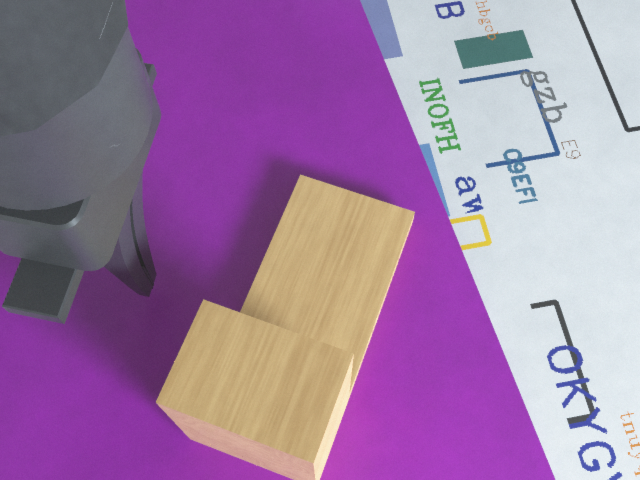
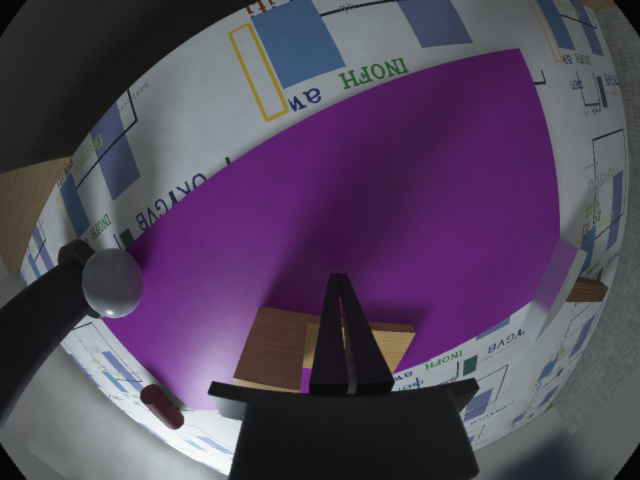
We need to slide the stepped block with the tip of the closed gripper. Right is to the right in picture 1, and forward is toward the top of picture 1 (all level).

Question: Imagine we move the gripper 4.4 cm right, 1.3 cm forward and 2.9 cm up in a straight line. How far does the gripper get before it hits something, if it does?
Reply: All the way
